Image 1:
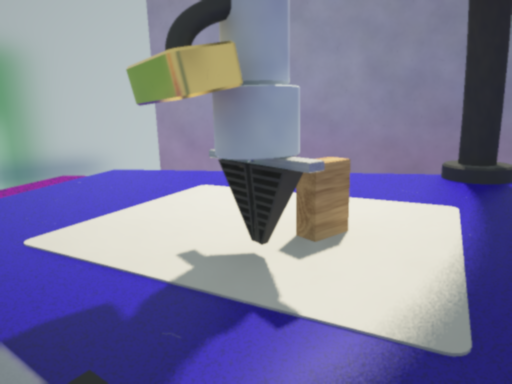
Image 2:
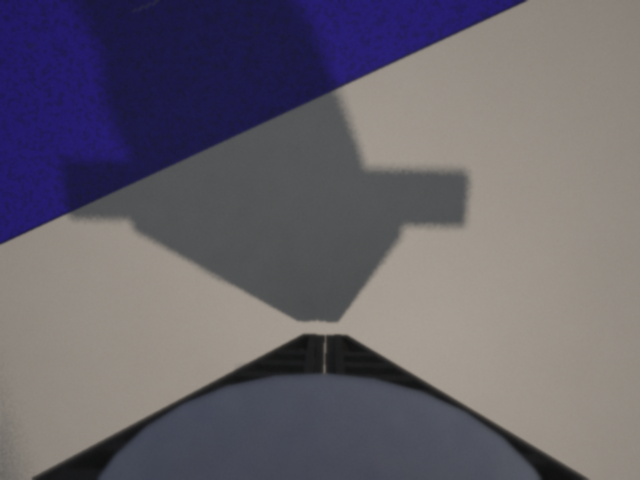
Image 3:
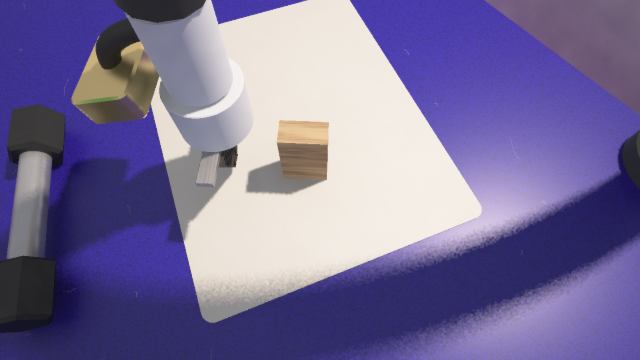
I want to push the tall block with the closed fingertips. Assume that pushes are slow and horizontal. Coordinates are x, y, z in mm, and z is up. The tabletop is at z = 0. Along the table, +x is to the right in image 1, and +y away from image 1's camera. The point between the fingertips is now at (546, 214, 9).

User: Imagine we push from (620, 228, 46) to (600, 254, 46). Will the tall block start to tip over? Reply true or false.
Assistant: true
